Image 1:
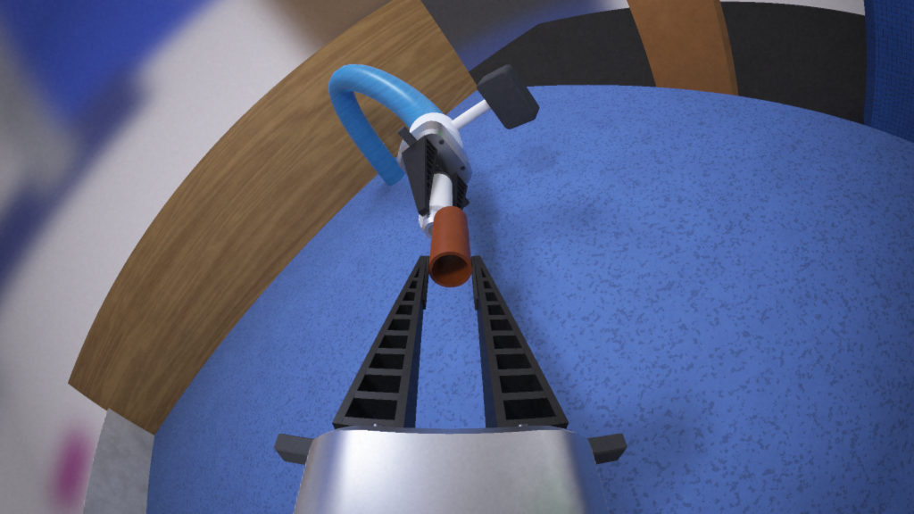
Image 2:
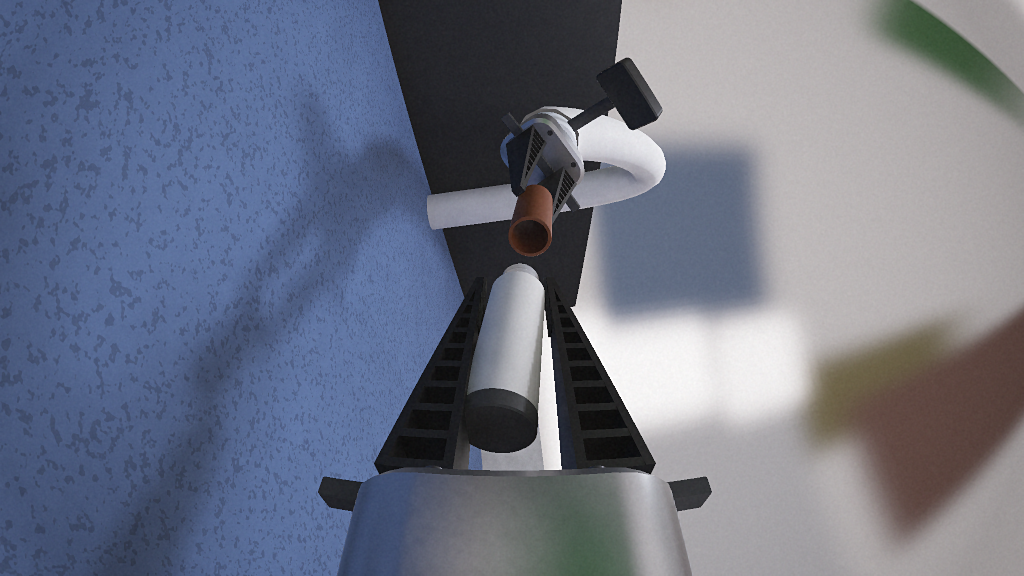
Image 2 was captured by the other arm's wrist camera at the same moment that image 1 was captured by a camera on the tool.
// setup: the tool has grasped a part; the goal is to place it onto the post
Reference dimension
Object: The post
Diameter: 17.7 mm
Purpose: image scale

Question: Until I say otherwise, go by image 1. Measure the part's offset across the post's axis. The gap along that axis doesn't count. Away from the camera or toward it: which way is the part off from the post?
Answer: toward
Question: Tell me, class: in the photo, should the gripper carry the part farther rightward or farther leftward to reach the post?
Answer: It should carry it farther leftward.
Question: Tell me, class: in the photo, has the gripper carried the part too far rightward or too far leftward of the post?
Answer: It has carried it too far rightward.
